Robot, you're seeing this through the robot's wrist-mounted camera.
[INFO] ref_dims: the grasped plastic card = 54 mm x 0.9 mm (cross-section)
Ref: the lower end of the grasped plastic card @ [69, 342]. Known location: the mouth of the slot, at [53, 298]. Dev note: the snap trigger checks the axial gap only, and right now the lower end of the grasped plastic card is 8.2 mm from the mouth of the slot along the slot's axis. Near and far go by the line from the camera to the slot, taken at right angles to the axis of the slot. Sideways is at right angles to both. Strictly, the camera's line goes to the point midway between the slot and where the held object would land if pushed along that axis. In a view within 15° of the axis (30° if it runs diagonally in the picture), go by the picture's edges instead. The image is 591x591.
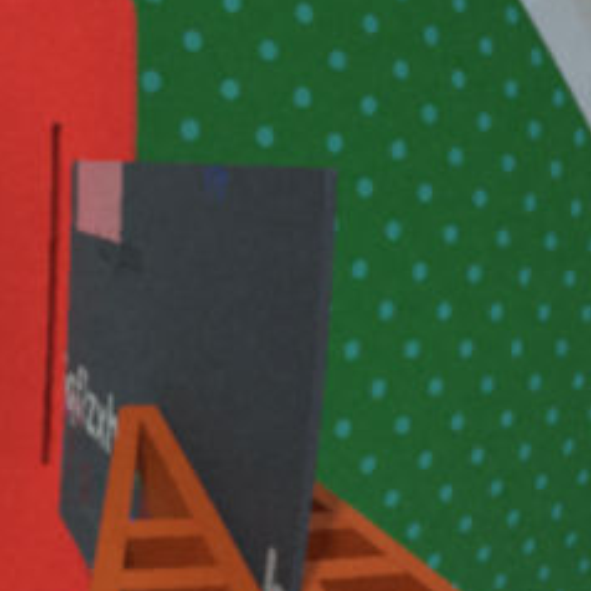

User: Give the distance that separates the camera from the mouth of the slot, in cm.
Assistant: 16.4 cm

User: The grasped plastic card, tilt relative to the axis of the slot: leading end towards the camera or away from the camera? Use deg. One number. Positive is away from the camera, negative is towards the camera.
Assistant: +9

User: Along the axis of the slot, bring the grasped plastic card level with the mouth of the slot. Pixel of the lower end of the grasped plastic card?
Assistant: [50, 332]

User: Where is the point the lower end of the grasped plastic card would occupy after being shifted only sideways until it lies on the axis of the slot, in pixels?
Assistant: [72, 306]

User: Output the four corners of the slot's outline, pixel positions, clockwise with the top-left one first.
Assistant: [53, 128], [62, 128], [51, 460], [42, 461]

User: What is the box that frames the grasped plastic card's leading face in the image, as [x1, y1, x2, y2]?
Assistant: [58, 169, 77, 504]

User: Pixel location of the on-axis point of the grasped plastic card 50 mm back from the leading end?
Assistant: [164, 425]

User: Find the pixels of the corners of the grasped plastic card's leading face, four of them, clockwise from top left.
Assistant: [71, 169], [77, 170], [64, 504], [58, 504]

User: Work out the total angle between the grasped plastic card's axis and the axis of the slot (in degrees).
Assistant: 10°
